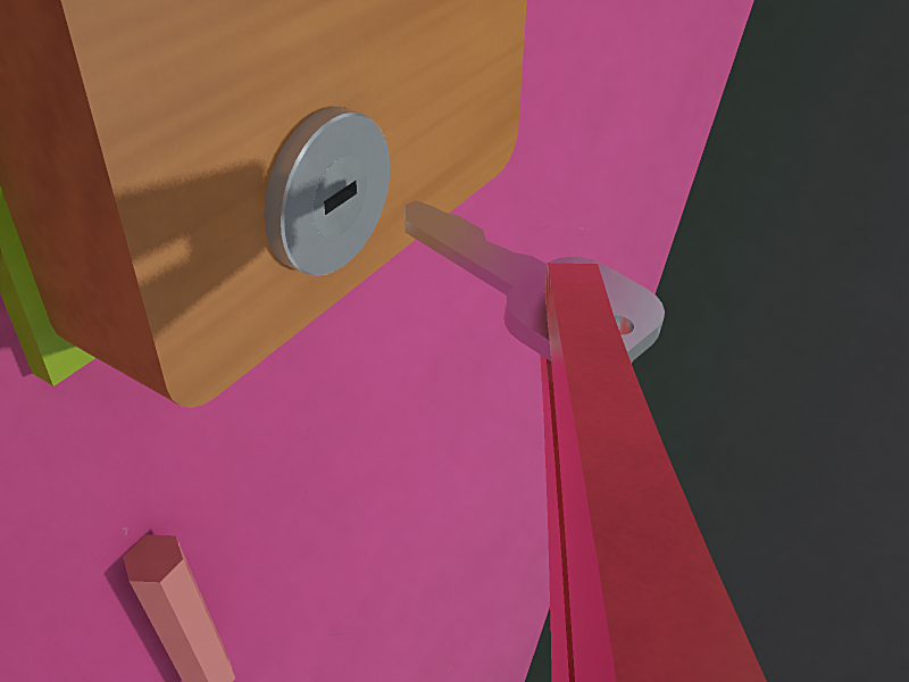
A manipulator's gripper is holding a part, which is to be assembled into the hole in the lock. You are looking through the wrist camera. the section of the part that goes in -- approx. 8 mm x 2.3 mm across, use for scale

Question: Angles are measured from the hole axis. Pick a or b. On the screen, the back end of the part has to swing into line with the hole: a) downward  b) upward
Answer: b
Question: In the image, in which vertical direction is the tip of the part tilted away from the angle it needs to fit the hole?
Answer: Up
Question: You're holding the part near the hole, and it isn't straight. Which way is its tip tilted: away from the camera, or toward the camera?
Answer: away
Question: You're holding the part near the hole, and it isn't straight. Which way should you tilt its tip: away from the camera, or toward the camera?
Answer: toward
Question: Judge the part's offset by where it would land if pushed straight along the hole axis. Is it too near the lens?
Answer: No
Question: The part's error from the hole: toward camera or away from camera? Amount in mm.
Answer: Away from camera, 2.8 mm.
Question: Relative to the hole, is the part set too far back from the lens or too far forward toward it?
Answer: Too far back from the lens, 2.8 mm.
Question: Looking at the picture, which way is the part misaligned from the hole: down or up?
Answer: Up
